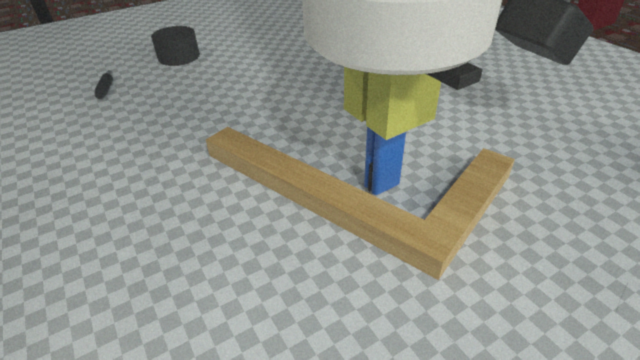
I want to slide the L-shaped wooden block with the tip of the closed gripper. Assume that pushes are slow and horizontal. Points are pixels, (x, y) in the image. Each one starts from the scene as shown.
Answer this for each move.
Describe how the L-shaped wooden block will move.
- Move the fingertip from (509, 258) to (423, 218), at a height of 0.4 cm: It slides along with almost no turn.
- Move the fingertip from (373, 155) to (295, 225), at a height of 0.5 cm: It slides, and turns counterclockwise by about 20° (seen from above).
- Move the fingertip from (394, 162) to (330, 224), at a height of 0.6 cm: It slides along with almost no turn.
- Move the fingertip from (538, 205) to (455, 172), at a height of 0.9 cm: It slides, and turns counterclockwise by about 10° (seen from above).
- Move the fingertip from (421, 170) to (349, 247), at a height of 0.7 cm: It slides, and turns clockwise by about 20° (seen from above).
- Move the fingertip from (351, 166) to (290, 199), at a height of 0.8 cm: It slides, and turns counterclockwise by about 15° (seen from above).
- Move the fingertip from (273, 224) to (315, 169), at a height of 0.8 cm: It slides, and turns clockwise by about 20° (seen from above).
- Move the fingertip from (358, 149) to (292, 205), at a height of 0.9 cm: It slides, and turns counterclockwise by about 20° (seen from above).
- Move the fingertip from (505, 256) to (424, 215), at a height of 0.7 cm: It slides along with almost no turn.
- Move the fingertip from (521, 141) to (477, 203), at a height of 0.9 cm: It slides, and turns clockwise by about 20° (seen from above).
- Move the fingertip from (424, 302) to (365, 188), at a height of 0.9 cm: It slides, and turns counterclockwise by about 15° (seen from above).
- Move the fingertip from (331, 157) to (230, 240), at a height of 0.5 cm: It slides, and turns counterclockwise by about 40° (seen from above).
